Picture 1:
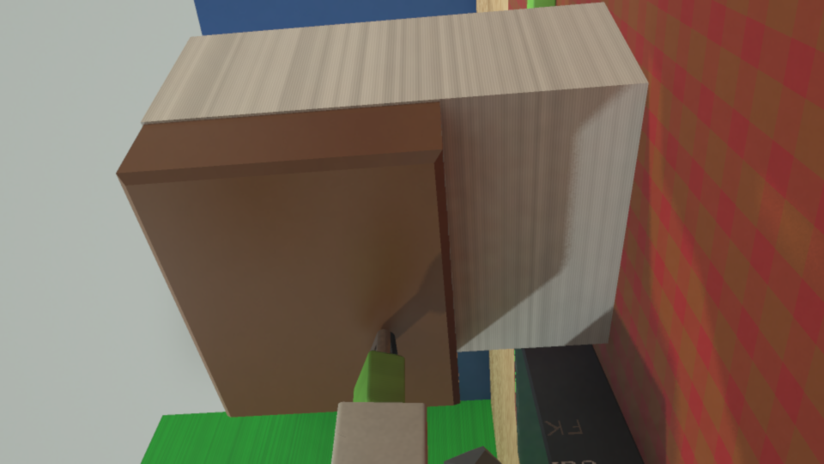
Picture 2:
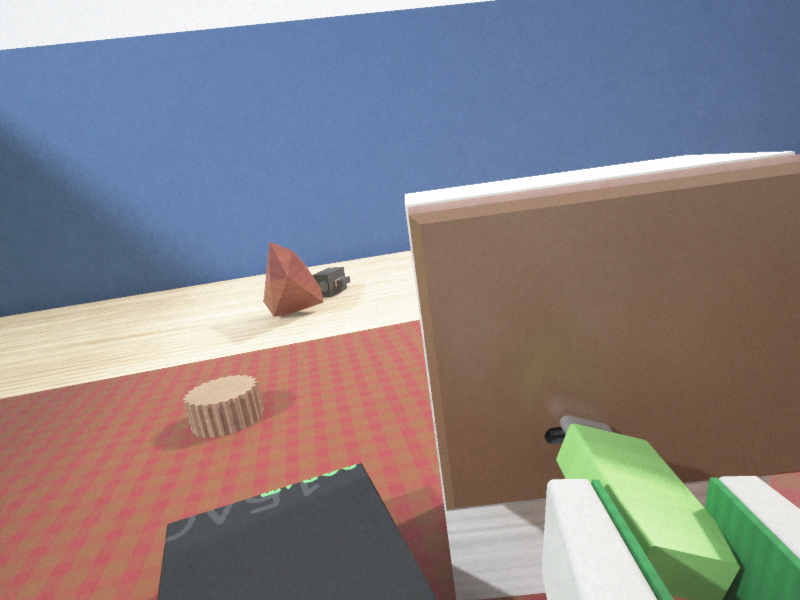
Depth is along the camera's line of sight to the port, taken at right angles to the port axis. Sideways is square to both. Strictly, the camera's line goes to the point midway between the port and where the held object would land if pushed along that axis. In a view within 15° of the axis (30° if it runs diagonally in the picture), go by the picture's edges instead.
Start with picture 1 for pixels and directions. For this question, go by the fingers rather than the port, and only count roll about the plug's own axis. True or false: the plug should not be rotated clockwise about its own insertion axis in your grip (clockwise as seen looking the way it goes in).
True
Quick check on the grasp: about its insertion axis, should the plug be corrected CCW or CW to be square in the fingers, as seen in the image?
CCW
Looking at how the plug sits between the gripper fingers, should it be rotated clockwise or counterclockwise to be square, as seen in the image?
Counterclockwise
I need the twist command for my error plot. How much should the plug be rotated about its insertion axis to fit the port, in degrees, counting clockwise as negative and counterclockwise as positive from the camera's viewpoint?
22°
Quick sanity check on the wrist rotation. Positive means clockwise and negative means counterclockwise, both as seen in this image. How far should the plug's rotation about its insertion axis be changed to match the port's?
-22°
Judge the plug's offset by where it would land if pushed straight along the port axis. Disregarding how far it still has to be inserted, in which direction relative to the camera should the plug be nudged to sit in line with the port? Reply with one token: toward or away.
away
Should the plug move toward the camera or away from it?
away
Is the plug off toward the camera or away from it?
toward
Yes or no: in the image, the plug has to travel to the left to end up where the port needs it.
No
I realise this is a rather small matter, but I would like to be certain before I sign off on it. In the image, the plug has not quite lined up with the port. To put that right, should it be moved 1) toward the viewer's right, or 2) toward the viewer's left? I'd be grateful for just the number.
1
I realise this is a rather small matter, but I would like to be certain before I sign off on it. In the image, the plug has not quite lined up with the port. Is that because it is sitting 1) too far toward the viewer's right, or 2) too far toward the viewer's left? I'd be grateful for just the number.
2
